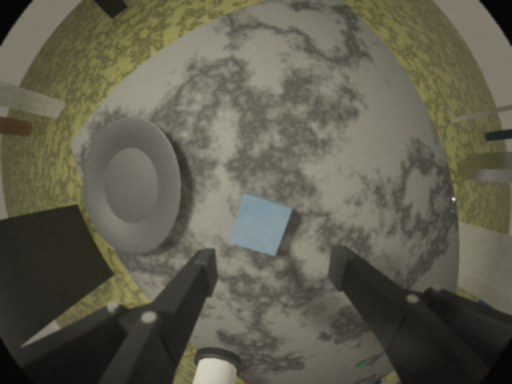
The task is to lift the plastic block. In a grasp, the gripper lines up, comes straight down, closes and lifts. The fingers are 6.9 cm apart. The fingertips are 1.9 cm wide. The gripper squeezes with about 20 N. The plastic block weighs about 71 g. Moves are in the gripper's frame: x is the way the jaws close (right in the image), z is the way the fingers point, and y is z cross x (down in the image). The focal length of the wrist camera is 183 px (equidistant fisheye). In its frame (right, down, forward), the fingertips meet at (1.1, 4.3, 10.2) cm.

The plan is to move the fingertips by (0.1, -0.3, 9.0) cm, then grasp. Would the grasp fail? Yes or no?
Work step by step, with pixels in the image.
Open fingertips: (235, 223) and (299, 222)
Their height above the table: 1.9 cm
Way in: a finger hits the plastic block at (233, 235).
Answer: Yes

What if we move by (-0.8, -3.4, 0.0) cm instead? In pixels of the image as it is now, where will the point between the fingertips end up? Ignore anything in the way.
(261, 208)

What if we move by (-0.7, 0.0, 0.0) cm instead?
(263, 265)

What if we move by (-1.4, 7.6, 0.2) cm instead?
(253, 342)
